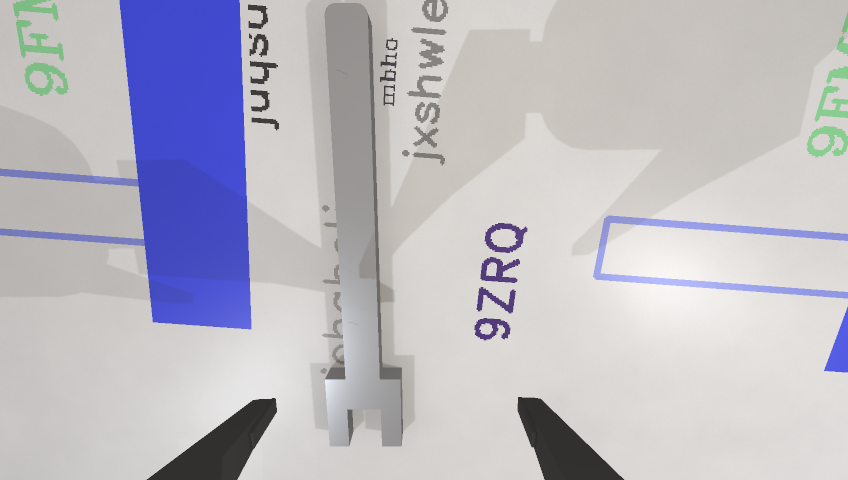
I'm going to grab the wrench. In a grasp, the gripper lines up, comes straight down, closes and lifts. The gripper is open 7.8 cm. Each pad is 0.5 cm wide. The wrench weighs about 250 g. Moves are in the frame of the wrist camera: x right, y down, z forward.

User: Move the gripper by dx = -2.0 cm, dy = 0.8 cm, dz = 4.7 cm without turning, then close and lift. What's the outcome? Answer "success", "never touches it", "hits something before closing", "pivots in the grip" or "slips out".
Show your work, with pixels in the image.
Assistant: Open fingertips: (280, 369) and (446, 368)
Their height above the table: 0.5 cm
Way in: clear.
The fingers overlap it by 0.4 cm from their tips.
Width at the pads: 3.4 cm
Once gripped, the pads press on it head-on.
Weight: about 250 g
Center of mass: (360, 272), 4.8 cm horizontally from the middle of where it's gripped
The pads can hold that.
Answer: success

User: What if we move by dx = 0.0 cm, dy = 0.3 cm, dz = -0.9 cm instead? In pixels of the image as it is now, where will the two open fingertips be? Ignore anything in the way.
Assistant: (263, 430) and (525, 429)

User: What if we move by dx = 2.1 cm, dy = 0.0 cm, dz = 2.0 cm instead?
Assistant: (353, 378) and (557, 377)

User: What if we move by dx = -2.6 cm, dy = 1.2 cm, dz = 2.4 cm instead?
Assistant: (237, 404) and (434, 403)
